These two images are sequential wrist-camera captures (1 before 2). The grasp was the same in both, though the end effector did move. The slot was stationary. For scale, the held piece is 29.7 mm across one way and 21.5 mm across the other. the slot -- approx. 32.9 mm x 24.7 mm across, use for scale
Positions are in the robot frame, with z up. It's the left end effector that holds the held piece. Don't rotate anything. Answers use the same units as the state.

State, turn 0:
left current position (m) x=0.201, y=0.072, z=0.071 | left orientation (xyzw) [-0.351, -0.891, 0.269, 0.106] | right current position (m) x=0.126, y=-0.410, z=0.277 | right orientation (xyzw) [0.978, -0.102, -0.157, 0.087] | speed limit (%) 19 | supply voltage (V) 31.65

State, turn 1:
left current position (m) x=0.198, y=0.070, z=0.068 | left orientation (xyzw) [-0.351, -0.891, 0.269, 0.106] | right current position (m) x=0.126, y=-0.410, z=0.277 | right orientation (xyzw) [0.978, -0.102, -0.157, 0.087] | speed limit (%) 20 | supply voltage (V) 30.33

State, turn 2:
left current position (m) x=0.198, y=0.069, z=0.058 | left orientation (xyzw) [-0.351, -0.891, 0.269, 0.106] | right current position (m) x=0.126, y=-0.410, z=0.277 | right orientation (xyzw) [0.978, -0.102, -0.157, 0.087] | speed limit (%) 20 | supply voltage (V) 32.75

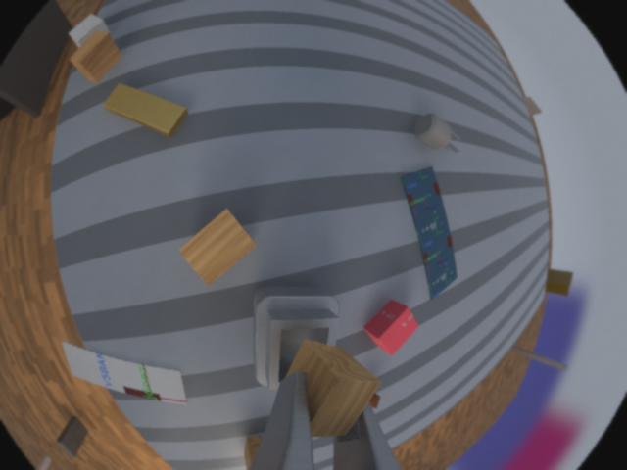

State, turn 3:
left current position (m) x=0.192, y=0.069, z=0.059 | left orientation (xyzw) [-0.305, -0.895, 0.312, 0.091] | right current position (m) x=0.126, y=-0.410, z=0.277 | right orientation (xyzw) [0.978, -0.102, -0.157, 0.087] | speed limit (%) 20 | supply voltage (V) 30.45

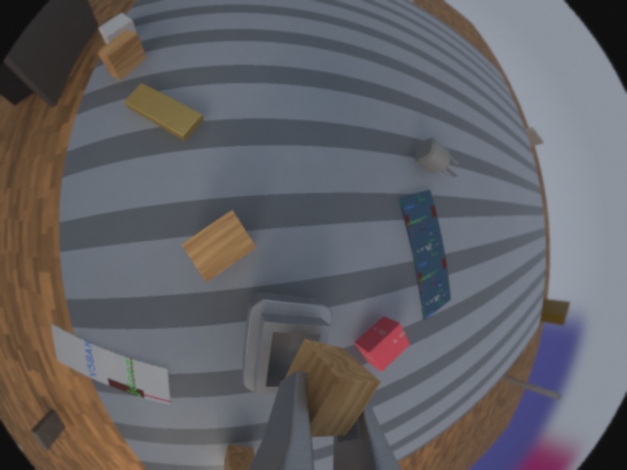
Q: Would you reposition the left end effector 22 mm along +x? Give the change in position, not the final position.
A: x=0.022, y=0.000, z=0.000
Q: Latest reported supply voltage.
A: 30.45 V
